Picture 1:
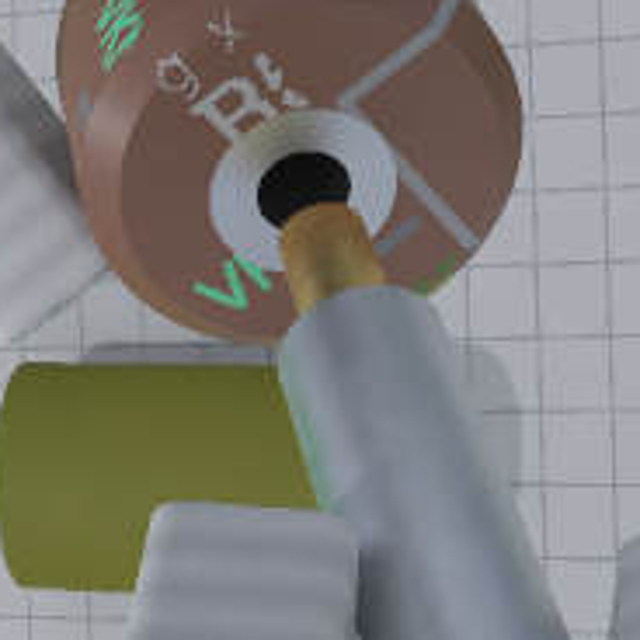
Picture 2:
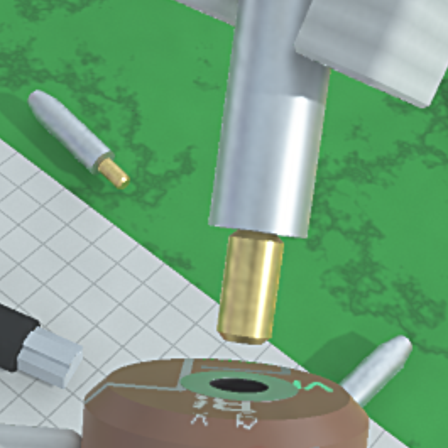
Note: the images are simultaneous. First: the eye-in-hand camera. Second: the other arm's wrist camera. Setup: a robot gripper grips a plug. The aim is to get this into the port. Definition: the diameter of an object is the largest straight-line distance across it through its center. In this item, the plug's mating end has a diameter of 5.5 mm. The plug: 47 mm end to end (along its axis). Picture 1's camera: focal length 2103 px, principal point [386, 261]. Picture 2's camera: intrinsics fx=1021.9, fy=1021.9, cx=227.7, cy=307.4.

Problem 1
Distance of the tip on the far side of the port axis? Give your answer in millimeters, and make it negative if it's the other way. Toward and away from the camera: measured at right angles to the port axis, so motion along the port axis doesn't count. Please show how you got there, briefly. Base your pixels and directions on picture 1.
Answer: Picture 1: tip at [319, 230], port at [303, 191]
Picture 2: tip at [242, 341], port at [239, 385]
Let g be the gap along the axis, d the offset away from picture 1's camera, and s the offset to the right in picture 1
s ≈ 0.0 mm
In picture 1 it looks 2.5 mm out along the axis: 0.55 g + 0.83 d = 2.5
In picture 2 it looks 4.3 mm out along the axis: 0.97 g + 0.23 d + 0.08 s = 4.3
Solving: g = 4.4 mm, d = 0.1 mm
Answer: 0.1
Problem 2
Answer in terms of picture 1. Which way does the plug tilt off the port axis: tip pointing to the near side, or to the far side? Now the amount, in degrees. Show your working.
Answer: Tip at [319, 230]
30 mm back along its center line: [451, 604]
If it were straight, that would be at [445, 555]
The difference has a component of 50.8 px to the far side
At about 14.5 px/mm, that's 50.8 / 14.5 = 3.5 mm
Its back end leans asin(3.5 / 30) = 7° that way, so its tip points to the near side
Answer: near side, 7°
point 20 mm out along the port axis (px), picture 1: [377, 381]
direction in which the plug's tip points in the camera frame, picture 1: [-0.24, -0.64, 0.73]
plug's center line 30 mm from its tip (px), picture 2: [284, 37]
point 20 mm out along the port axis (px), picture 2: [254, 184]
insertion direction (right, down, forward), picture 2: [-0.07, 0.98, 0.17]
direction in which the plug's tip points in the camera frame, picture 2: [-0.13, 0.99, 0.06]
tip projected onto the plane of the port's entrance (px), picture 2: [238, 385]
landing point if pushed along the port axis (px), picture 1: [304, 192]
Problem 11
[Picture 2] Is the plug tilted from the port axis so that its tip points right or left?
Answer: left
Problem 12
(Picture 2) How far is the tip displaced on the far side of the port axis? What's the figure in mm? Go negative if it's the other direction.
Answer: 0.0
